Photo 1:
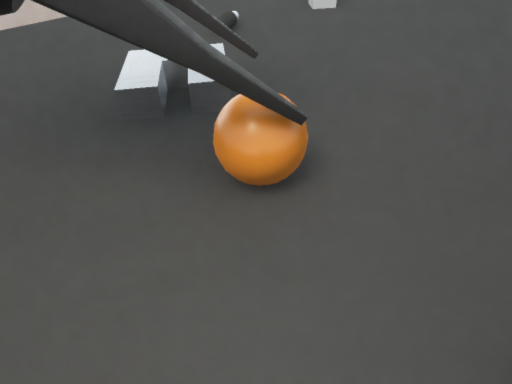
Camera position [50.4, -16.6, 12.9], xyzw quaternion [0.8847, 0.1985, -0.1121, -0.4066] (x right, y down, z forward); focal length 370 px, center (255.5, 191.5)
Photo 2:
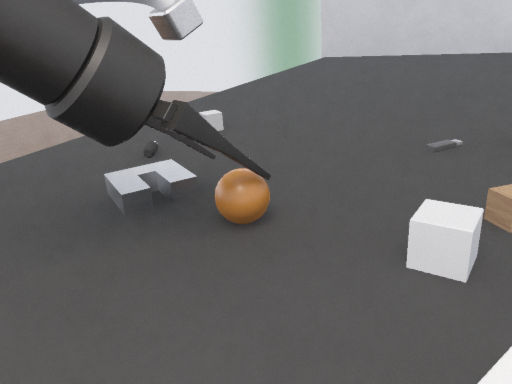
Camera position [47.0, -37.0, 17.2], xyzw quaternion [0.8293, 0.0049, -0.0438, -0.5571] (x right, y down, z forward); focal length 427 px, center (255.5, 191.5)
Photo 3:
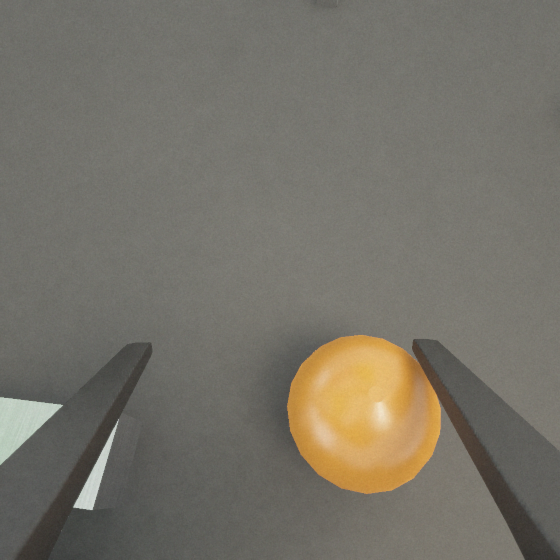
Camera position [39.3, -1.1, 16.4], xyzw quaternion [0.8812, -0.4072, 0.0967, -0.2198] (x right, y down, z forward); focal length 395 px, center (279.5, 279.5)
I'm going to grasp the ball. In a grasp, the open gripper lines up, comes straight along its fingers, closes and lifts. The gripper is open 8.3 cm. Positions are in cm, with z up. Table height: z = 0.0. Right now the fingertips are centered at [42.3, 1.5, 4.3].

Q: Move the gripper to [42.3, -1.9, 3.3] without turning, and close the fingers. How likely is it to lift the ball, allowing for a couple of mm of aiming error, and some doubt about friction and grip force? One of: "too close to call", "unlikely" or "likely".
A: too close to call

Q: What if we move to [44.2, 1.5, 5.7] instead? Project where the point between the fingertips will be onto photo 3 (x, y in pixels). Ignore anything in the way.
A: [322, 284]

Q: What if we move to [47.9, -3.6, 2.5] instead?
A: [488, 337]
